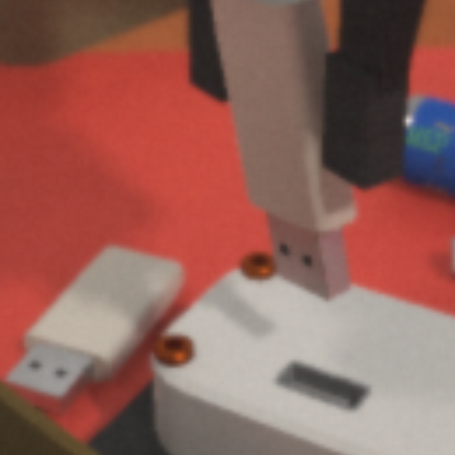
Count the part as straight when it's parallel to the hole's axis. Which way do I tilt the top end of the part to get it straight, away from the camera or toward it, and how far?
Toward the camera, 5 degrees
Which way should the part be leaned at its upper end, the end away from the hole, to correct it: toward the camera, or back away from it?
Toward the camera
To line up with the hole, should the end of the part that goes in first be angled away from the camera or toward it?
away
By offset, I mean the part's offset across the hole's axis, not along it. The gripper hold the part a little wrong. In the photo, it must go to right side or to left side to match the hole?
Right side
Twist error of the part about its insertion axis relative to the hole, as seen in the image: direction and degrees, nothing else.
clockwise 23°
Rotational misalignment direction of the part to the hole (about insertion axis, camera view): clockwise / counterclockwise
clockwise
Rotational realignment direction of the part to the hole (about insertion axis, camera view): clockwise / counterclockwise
counterclockwise
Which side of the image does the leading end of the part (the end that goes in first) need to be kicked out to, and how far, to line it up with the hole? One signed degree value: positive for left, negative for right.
10°
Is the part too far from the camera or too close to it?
Too far from the camera, by 3 mm.
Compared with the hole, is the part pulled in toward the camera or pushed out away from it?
Pushed out
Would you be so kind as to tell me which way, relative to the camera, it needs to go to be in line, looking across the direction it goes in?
Toward the camera
